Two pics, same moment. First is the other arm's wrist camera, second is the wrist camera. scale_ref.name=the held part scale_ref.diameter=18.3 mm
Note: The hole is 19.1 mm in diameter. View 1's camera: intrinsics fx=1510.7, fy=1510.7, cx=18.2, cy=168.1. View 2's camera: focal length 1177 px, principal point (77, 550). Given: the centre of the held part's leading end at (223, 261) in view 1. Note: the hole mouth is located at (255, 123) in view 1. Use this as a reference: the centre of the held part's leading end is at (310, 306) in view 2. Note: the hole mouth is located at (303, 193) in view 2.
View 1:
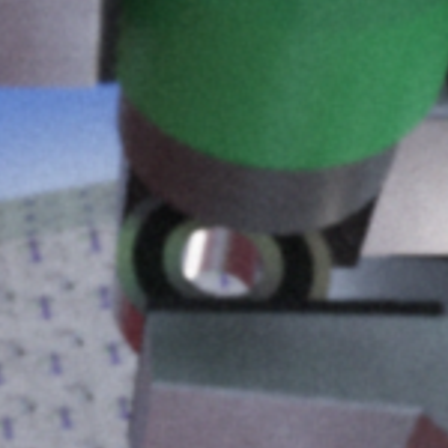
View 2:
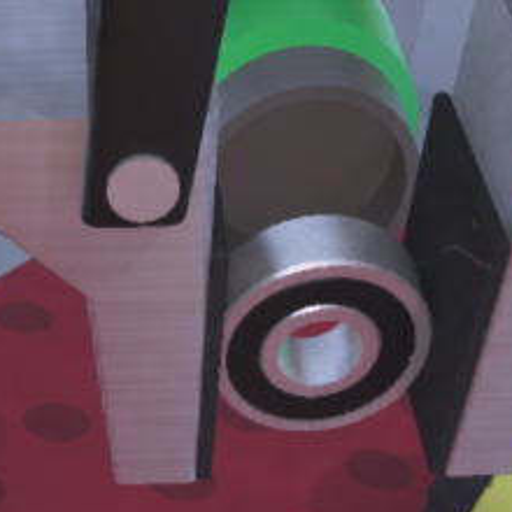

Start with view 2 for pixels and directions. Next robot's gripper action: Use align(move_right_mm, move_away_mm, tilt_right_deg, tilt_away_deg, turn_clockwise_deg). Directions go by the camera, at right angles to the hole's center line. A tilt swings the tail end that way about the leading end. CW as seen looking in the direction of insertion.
align(1.6, -0.2, 0, 0, 0)
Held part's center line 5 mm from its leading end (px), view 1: (216, 295)
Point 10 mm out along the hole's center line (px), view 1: (238, 204)
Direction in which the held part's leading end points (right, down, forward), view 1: [0.02, -0.64, -0.76]
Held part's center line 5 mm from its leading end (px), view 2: (317, 344)
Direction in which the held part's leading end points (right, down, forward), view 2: [-0.01, -0.77, 0.64]
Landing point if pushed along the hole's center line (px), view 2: (287, 200)
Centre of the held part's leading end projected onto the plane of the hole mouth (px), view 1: (248, 137)
